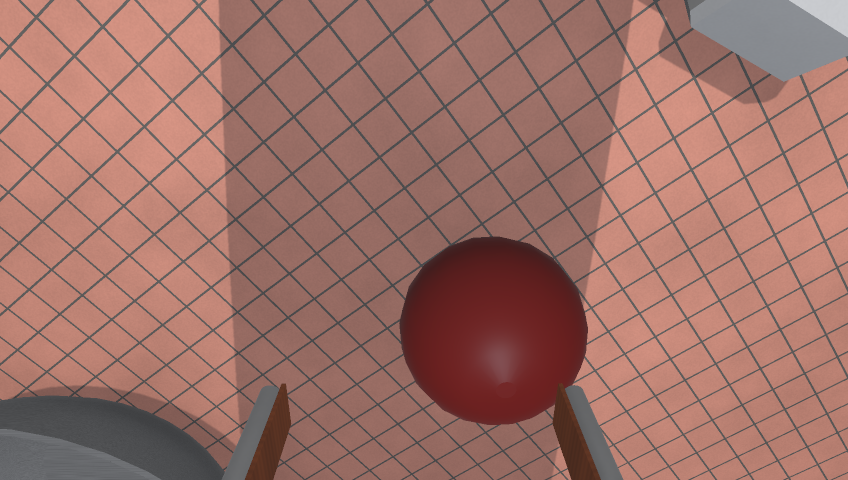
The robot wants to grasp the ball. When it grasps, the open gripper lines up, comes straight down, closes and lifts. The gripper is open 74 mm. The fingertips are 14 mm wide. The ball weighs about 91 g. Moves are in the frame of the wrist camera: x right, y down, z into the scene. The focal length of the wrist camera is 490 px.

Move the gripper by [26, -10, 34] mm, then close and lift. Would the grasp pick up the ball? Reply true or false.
true
